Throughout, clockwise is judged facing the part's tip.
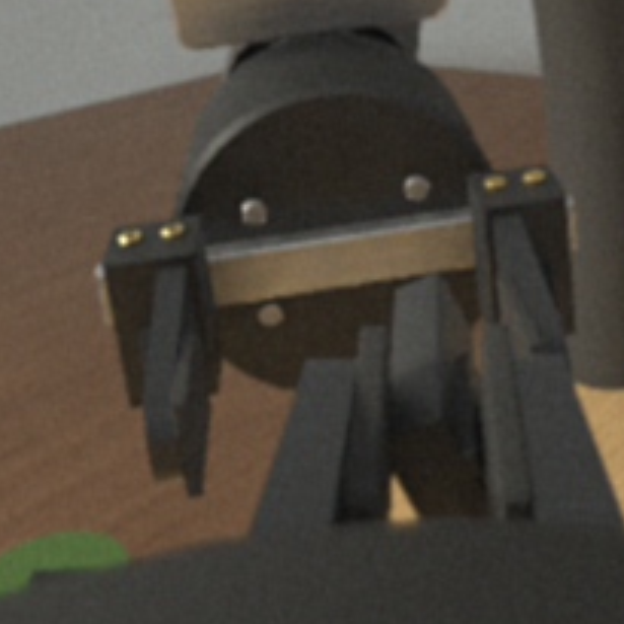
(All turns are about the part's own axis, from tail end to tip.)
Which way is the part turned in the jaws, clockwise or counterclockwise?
clockwise
